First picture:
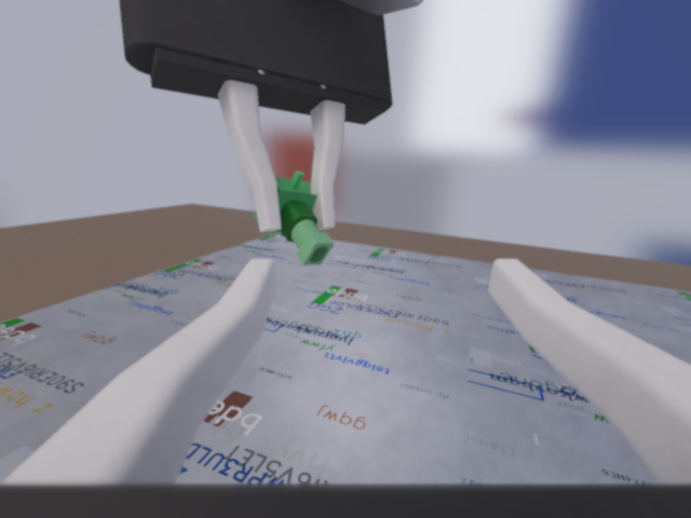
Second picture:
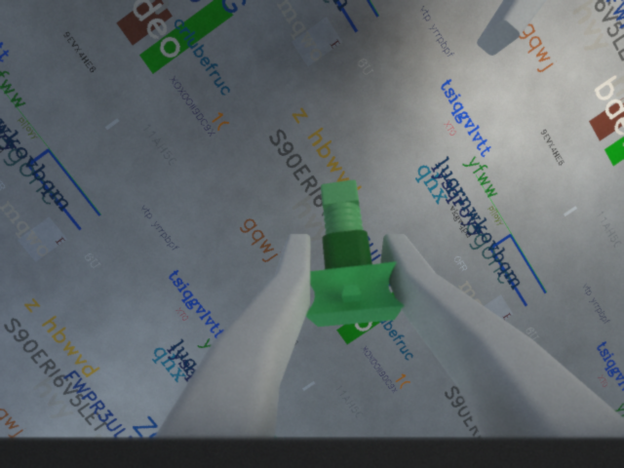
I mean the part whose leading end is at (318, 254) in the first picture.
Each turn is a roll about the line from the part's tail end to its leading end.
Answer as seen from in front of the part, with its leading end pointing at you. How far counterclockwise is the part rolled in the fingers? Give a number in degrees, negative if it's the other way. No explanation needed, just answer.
-8.8
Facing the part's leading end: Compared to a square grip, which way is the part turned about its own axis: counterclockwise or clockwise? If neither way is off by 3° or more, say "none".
Clockwise
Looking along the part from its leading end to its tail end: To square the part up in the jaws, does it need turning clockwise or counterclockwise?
Counterclockwise
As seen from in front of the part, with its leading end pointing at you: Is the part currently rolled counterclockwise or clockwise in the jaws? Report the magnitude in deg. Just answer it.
8.8° clockwise
